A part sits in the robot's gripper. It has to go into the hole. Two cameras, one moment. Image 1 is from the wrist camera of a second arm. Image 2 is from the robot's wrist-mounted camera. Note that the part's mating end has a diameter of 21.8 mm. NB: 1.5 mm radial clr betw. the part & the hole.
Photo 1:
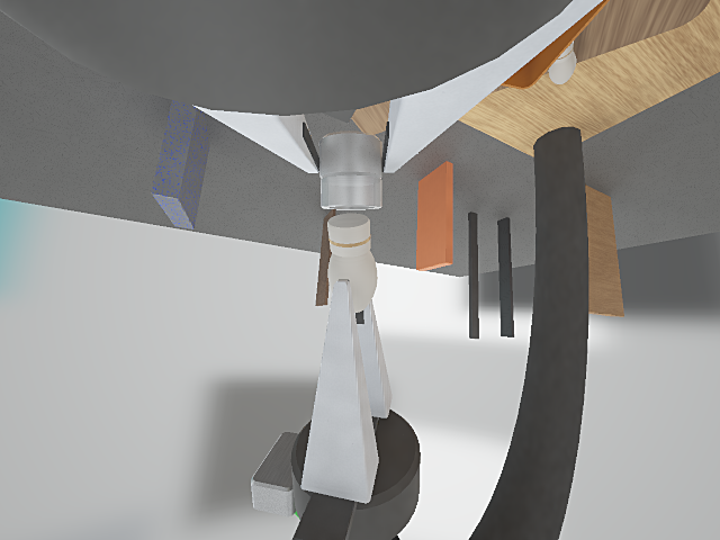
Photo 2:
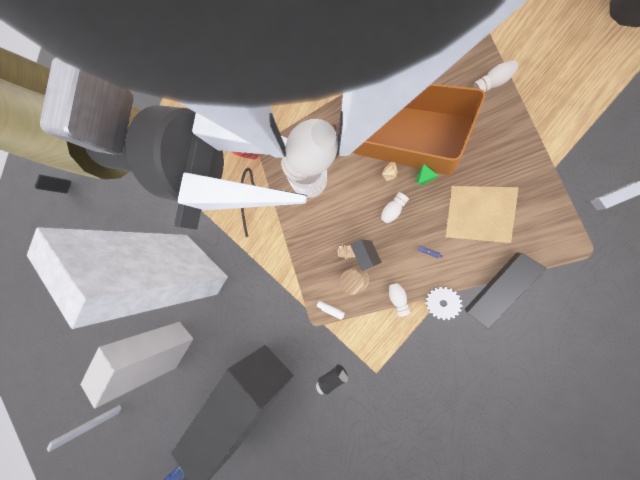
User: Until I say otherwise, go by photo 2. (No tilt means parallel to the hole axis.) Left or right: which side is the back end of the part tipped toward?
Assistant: Right
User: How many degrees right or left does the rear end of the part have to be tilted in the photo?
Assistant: 20° left.
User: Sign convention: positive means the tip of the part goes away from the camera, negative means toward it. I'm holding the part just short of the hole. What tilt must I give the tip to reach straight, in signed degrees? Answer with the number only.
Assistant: -9
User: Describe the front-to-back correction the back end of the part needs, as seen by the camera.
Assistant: Leaning away from the camera
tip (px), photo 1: (348, 220)
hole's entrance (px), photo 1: (351, 207)
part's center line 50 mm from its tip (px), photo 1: (354, 298)
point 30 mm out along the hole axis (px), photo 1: (352, 264)
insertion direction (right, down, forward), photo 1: [-0.01, -0.98, -0.18]
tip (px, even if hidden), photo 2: (296, 165)
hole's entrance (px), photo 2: (305, 168)
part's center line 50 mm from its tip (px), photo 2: (320, 139)
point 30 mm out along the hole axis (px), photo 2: (301, 152)
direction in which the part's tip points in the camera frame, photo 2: [-0.37, -0.03, 0.93]
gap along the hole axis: 6 mm
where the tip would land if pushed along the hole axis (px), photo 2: (297, 168)
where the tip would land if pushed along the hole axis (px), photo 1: (348, 207)
